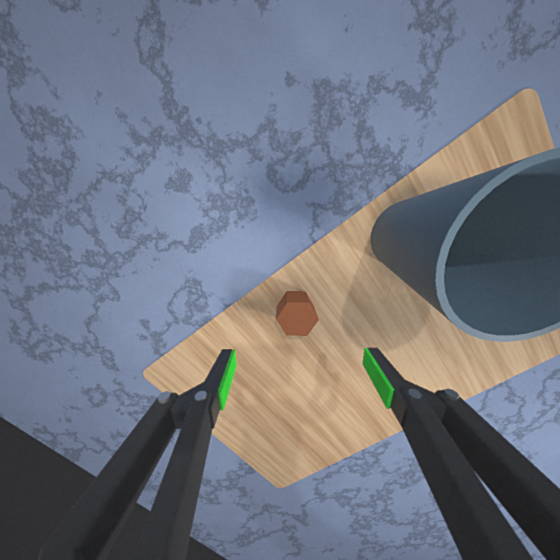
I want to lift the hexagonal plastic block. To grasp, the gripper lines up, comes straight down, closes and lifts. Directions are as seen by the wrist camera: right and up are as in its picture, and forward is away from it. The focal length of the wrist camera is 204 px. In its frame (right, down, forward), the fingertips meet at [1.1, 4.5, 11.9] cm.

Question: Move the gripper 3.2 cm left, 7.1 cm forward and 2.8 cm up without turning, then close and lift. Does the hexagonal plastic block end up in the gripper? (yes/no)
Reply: no

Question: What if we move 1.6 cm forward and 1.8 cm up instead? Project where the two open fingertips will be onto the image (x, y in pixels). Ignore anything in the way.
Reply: [241, 320] and [353, 319]

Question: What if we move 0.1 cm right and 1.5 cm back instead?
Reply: [232, 368] and [377, 366]
